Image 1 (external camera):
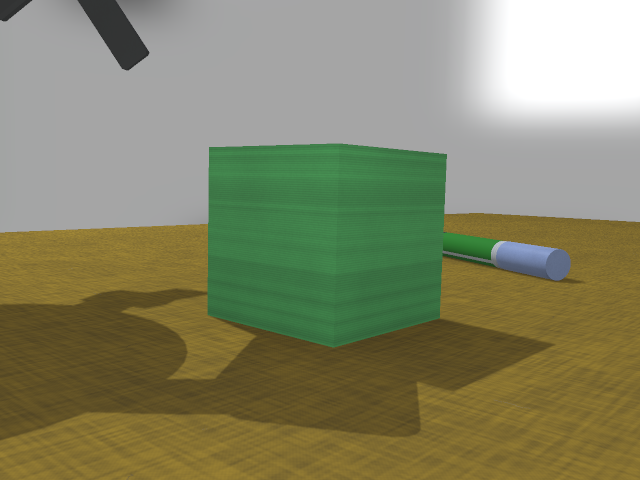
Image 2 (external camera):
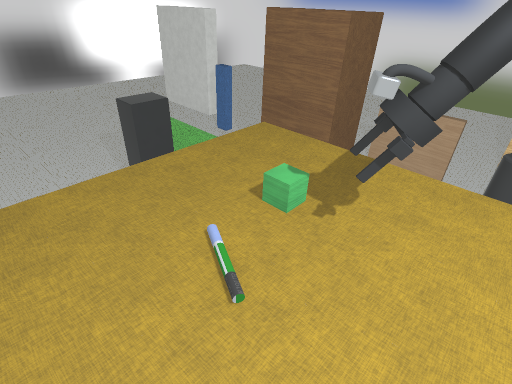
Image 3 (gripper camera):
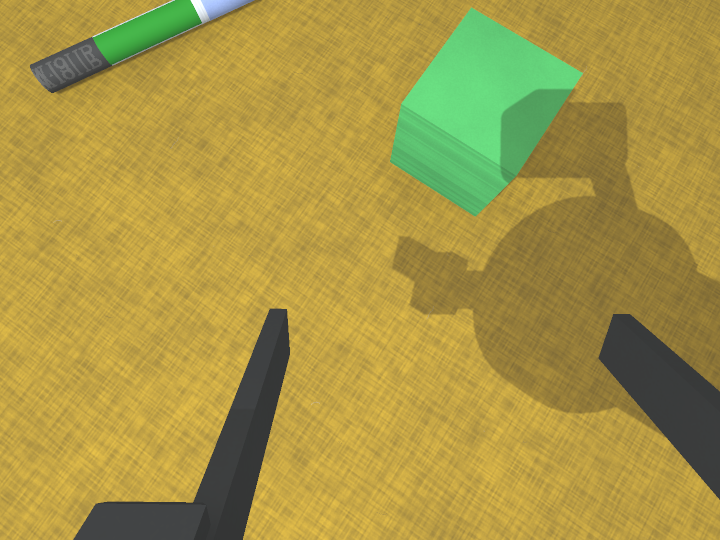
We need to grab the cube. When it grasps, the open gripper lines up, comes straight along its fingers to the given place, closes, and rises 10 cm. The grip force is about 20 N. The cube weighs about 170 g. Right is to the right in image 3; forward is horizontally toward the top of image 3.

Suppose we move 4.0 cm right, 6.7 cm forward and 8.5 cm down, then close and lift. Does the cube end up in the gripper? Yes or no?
No

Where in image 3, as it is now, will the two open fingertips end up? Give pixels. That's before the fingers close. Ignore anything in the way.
(397, 201) and (566, 204)

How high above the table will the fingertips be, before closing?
1.8 cm
